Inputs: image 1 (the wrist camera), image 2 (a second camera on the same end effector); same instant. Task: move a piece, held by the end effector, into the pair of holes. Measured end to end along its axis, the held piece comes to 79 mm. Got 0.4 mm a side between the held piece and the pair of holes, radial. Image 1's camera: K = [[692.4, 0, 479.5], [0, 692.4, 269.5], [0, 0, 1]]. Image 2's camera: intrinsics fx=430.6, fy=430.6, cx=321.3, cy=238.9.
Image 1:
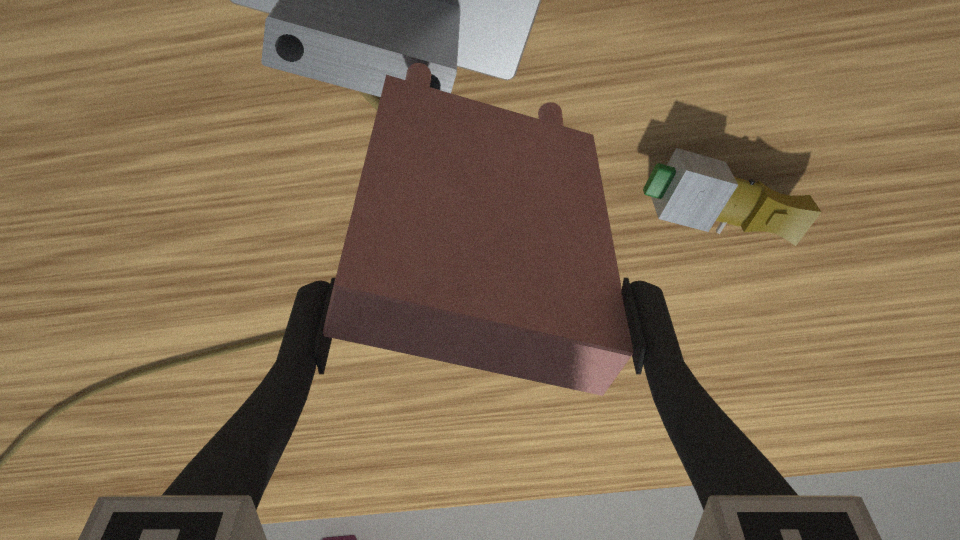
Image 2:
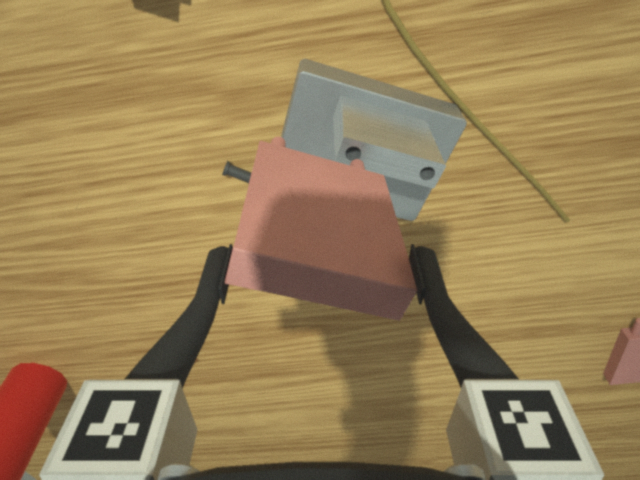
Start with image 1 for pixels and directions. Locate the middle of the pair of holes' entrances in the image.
(359, 67)
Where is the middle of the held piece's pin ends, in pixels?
(485, 92)
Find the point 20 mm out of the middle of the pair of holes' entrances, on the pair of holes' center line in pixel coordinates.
(346, 105)
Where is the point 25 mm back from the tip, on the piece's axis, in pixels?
(484, 151)
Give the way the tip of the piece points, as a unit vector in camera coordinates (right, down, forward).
[0.02, -0.68, 0.73]
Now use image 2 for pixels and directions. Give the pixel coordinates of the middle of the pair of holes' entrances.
(390, 163)
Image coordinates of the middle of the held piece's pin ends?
(318, 154)
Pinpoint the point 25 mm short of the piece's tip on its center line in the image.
(319, 184)
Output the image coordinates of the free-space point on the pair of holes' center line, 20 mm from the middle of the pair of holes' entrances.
(397, 190)
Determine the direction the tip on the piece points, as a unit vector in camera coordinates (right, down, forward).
[-0.02, -0.58, 0.81]
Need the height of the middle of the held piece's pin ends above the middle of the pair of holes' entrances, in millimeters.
2.0 mm
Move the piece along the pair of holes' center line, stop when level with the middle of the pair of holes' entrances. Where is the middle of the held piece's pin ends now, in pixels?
(318, 151)
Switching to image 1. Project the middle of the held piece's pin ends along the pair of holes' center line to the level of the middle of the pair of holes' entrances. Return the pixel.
(485, 89)
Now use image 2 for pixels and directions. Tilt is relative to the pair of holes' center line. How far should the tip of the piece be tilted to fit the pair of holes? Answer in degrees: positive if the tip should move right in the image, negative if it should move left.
+2°
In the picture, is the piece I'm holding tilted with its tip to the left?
Yes
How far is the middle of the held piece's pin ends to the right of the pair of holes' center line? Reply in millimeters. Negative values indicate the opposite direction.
-28.6
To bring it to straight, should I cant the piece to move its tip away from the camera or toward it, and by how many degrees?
Tip toward the camera, 4°
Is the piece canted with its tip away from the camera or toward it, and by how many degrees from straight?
Tip away from the camera, 4°
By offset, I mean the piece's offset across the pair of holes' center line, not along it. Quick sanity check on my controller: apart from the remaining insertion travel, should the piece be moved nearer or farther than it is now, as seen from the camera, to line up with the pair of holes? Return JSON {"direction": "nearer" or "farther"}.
{"direction": "farther"}
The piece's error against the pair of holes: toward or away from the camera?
Toward
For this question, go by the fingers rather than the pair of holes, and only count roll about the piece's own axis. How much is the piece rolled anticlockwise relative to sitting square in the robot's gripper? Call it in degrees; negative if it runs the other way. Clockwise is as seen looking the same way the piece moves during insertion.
-17
